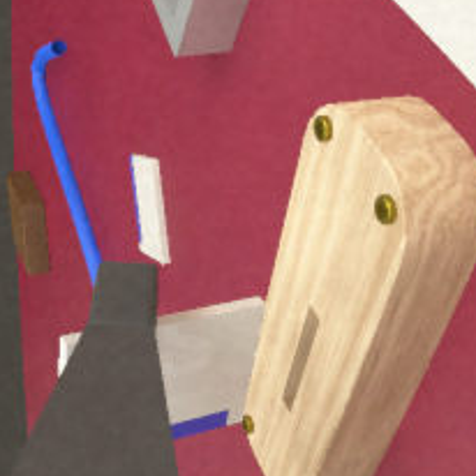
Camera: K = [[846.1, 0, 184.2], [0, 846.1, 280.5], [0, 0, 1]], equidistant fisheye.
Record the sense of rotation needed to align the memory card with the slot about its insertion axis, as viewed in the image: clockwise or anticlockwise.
clockwise
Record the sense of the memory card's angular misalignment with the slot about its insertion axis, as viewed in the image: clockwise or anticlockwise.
anticlockwise
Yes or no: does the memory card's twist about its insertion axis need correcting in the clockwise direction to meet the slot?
Yes
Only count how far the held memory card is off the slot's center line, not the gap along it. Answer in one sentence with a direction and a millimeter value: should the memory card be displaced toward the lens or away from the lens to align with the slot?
It should be displaced 8.8 mm away from the lens.
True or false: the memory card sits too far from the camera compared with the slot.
False
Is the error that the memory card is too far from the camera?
No
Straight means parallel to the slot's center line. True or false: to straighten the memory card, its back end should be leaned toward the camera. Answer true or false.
false
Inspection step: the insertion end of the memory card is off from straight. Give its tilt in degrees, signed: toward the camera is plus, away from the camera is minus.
-8°
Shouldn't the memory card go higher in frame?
No
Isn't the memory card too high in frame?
Yes
